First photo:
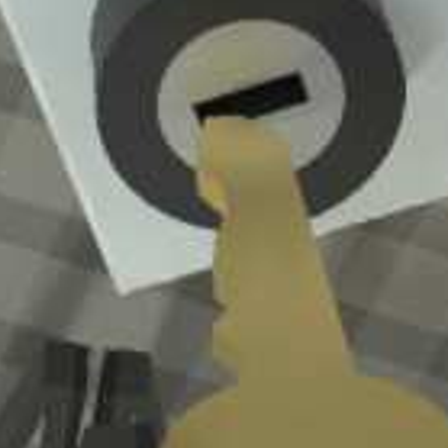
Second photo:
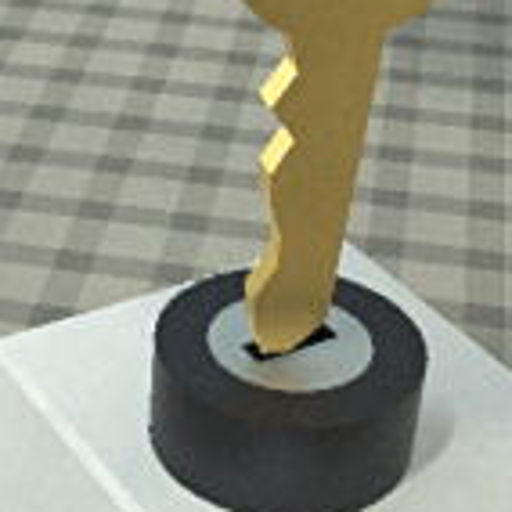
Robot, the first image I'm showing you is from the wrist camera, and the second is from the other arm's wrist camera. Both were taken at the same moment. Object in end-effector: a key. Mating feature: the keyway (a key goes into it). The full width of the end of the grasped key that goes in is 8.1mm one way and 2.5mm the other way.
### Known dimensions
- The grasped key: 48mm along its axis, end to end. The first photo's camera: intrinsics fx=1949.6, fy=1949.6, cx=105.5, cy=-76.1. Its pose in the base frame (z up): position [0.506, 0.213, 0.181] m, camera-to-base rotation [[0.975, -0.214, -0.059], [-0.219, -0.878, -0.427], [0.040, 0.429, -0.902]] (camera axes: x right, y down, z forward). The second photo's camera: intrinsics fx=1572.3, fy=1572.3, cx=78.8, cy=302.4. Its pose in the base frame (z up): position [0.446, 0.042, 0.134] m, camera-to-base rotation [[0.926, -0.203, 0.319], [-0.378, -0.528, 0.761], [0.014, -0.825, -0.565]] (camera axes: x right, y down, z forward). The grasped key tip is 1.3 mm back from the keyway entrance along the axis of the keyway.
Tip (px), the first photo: x=222, y=130
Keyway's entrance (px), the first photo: x=250, y=102
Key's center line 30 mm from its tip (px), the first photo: x=292, y=402
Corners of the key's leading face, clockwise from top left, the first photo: x=206, y=118, x=238, y=115, x=239, y=142, x=207, y=145
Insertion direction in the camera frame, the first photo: [-0.04, -0.43, 0.90]
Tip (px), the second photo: x=271, y=342
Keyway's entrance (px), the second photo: x=289, y=341
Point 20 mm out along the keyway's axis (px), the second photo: x=312, y=136
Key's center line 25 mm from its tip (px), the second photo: x=318, y=81
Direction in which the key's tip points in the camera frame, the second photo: [-0.07, 0.80, 0.59]
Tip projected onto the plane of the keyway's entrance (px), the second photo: x=269, y=354
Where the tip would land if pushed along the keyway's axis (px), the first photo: x=221, y=121
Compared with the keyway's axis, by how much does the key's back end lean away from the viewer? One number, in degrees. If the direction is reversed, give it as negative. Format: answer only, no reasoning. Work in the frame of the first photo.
3.0
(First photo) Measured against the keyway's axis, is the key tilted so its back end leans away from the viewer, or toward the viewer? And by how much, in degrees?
Away, 3.0 degrees
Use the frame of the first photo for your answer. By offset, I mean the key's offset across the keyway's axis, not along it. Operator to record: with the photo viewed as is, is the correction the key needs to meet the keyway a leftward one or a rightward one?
Rightward
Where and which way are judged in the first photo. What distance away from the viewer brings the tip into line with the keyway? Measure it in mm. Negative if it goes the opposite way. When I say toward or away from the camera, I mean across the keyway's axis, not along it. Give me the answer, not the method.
-1
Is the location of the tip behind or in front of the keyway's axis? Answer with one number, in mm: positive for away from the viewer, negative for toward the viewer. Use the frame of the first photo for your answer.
1
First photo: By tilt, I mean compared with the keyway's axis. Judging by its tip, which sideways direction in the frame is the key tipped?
Left
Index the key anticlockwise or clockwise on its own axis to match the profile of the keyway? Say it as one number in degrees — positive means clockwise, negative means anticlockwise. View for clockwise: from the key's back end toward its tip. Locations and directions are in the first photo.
-15.8
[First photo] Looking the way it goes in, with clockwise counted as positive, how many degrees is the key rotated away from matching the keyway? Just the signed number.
+15.8
